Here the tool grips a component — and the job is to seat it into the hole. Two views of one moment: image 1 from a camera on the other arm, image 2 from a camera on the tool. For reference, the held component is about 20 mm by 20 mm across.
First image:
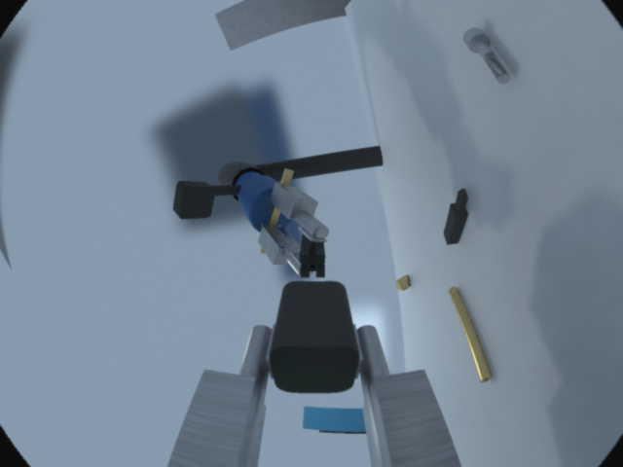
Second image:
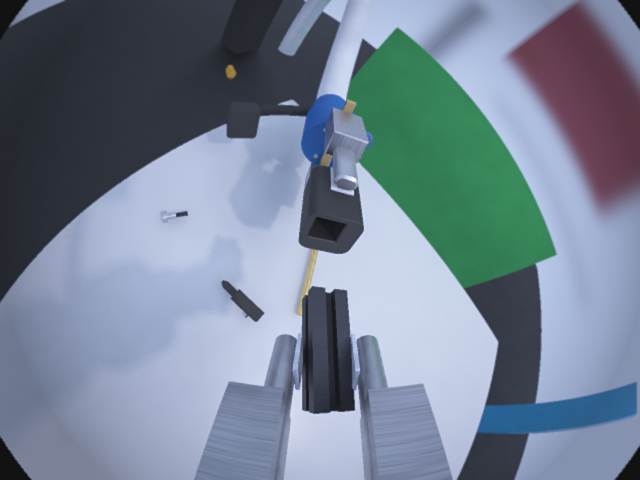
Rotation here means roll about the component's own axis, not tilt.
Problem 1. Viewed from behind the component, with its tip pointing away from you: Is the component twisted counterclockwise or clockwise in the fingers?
clockwise
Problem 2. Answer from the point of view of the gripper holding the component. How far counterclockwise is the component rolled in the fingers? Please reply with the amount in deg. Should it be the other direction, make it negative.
-20.3
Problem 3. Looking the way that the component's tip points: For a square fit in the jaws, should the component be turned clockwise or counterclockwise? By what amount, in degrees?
counterclockwise, 20.3°
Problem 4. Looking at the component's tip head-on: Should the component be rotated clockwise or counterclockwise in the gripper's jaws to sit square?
clockwise
